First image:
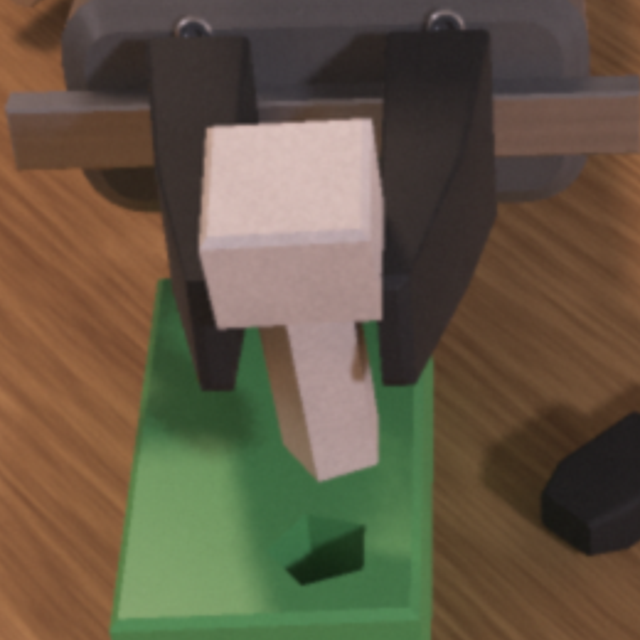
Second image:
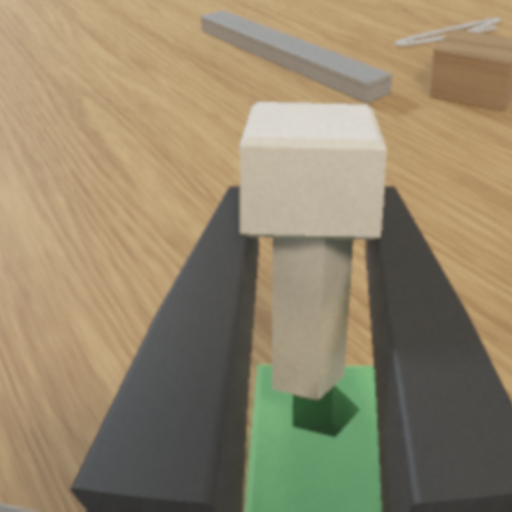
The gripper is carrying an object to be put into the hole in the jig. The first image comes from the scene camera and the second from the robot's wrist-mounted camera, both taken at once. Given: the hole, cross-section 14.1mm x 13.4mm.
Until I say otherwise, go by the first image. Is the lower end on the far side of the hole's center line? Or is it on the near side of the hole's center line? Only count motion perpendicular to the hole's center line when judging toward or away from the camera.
Far side
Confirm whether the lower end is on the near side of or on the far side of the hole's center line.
Far side
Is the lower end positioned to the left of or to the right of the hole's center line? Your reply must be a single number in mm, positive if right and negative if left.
+4
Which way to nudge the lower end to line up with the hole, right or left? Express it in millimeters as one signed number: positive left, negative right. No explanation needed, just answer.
+4
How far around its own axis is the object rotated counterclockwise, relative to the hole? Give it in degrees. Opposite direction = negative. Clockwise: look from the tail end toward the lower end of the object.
0
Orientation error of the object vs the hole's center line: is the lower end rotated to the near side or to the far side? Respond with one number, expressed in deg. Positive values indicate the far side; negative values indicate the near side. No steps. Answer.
+9
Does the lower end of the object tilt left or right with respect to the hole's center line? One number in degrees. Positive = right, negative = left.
+2
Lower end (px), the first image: [335, 442]
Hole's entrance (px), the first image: [320, 548]
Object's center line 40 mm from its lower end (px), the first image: [293, 220]
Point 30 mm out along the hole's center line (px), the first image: [294, 376]
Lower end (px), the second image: [305, 375]
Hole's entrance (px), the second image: [322, 409]
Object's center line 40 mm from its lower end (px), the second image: [311, 163]
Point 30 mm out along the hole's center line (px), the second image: [327, 300]
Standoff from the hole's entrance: 15 mm
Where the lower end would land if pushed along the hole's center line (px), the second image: [304, 425]
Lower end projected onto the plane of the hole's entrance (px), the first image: [346, 527]
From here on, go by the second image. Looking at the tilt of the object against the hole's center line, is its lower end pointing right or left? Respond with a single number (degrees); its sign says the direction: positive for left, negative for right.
+1
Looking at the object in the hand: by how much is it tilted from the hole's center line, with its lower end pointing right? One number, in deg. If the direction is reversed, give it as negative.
-1
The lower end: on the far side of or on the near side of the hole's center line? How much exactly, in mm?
Near side, 4 mm
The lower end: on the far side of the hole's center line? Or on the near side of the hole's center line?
Near side
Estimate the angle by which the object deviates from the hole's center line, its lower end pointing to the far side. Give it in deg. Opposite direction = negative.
-9
